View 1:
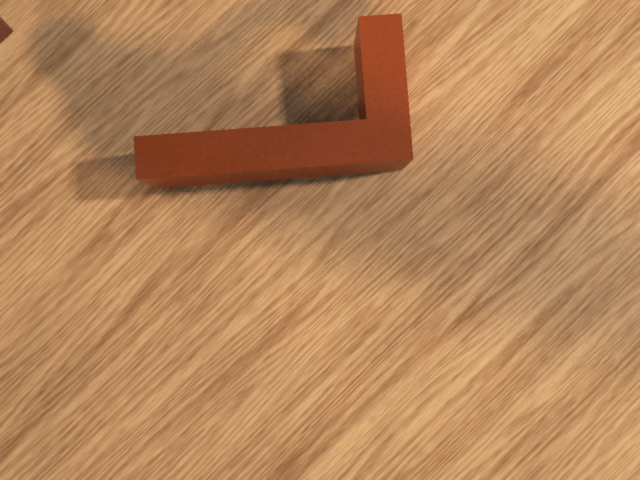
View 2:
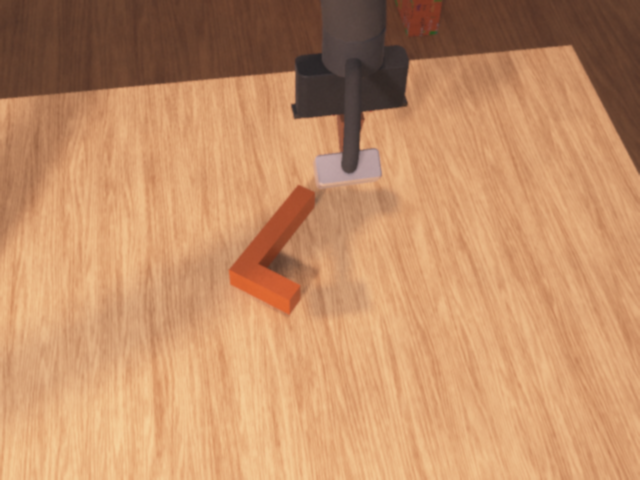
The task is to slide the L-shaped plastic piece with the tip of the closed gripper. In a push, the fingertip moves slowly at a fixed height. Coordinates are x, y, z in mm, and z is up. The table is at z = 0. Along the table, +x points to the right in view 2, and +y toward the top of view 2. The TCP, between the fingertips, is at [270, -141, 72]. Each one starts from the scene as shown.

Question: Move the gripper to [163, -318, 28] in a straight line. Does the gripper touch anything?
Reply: No

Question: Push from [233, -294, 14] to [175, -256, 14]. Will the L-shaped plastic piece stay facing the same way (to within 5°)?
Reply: No.

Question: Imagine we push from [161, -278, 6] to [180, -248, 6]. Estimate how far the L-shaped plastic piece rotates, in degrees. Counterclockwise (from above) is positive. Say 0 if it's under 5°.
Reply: 0

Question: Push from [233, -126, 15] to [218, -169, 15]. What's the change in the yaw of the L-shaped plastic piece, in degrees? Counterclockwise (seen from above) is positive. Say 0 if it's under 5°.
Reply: 0

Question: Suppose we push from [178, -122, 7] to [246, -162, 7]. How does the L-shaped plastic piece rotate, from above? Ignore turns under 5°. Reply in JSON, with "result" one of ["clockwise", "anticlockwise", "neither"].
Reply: {"result": "clockwise"}

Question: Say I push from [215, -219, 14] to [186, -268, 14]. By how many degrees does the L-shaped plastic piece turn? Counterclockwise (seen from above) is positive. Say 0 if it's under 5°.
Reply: -9

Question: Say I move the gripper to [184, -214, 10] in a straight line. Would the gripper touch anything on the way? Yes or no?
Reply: Yes

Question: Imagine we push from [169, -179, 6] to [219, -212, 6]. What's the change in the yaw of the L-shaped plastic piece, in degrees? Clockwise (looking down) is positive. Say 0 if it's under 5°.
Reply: 32

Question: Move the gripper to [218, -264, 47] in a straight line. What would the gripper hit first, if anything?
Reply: Nothing

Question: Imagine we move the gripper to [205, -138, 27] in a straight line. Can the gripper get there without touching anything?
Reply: Yes.

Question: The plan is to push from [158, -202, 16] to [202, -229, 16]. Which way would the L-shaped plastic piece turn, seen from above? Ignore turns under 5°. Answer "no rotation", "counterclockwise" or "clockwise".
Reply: counterclockwise

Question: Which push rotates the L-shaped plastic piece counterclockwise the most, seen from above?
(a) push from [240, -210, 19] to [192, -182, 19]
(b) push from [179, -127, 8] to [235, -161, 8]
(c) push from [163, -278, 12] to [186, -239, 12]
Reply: (a)

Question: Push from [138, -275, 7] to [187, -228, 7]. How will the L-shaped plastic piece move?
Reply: It slides along with almost no turn.

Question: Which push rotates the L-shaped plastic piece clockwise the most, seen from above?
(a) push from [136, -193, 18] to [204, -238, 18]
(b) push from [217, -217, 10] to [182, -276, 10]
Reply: (b)
